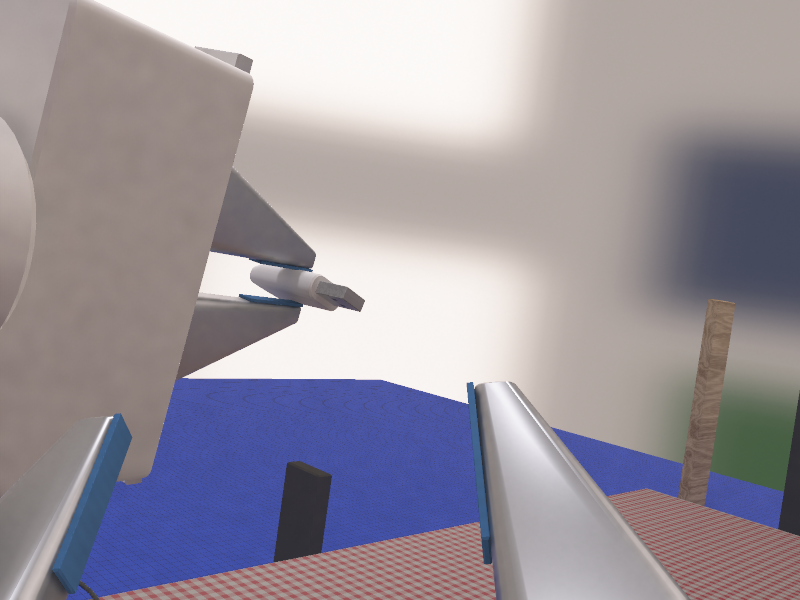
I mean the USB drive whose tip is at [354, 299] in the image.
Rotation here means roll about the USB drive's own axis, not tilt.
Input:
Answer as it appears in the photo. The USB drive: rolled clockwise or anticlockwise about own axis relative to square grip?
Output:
clockwise
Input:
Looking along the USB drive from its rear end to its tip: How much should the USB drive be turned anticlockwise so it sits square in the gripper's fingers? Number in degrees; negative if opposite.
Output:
-18
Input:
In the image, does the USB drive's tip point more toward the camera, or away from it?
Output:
toward
